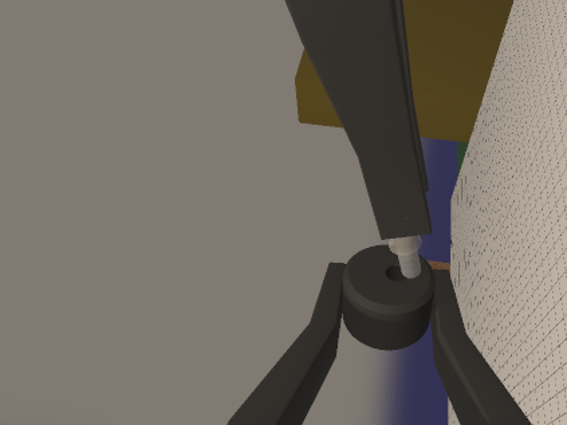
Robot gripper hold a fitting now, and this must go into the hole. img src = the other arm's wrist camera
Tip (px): (411, 271)
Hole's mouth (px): (397, 272)
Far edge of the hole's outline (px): (398, 264)
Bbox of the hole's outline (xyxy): [386, 264, 408, 281]
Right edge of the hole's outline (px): (408, 274)
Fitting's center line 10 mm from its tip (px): (405, 243)
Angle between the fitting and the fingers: 0.0 degrees
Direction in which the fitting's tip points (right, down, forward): [0.21, 0.82, 0.53]
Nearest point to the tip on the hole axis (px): (397, 270)
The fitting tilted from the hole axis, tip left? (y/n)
No
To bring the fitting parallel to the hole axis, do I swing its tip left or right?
Left
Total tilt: 14.1 degrees
